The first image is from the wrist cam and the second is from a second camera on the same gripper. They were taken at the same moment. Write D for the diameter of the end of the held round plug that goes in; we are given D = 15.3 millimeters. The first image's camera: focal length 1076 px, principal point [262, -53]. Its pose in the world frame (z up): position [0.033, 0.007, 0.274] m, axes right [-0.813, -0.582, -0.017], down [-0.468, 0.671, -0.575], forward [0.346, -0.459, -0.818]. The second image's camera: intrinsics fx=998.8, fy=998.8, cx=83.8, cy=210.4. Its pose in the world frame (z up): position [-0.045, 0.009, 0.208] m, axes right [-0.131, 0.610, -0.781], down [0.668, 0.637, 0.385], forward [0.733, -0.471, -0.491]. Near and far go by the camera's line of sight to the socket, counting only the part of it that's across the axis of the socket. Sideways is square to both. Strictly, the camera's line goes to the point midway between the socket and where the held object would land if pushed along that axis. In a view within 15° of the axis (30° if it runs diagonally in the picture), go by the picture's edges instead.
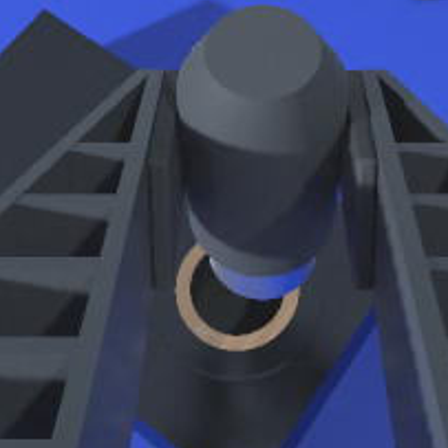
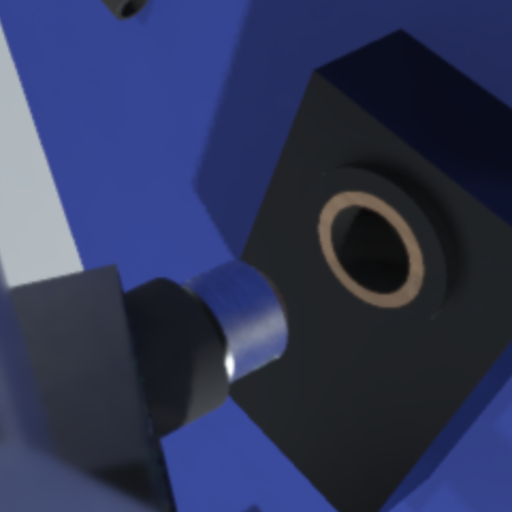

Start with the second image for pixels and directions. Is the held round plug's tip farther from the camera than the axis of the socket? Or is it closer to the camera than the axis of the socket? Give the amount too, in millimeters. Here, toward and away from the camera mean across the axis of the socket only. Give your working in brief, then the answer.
The second image: tip at [263, 303], socket at [368, 250]
The first image: tip at [262, 254], socket at [237, 287]
Let g be the gap along the axis, d the offset away from the second image's camera, and s the offset downward in the second image
s ≈ -1.6 mm
In the second image it looks 16.4 mm out along the axis: 0.74 g + 0.67 d = 16.4
In the first image it looks 3.9 mm out along the axis: 0.3 g + 0.86 d - 0.42 s = 3.9
Solving: g = 27.4 mm, d = -5.8 mm
=> Closer, 5.8 mm
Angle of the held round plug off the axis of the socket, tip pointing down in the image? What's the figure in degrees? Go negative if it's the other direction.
+4
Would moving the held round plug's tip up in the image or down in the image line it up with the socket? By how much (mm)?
Down, 1.6 mm
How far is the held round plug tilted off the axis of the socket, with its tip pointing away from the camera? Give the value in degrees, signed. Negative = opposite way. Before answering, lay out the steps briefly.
If it were straight, the held round plug would be seen about 54° from end-on
It's seen about 59° from end-on
Its back end leans 59 - 54 = 5° farther from the camera, so its tip points closer to the camera
=> -5
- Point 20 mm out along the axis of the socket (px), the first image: [232, 245]
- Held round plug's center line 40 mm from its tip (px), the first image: [262, 98]
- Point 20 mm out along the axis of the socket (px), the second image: [284, 303]
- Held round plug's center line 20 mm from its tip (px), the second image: [148, 360]
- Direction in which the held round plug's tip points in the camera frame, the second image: [0.85, -0.35, 0.40]
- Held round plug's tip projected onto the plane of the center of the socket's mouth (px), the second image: [385, 227]
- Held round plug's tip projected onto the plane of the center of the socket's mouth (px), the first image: [265, 311]
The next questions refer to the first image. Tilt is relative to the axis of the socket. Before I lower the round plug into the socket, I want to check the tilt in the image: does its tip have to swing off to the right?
Yes
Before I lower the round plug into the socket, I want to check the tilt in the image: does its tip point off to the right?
No
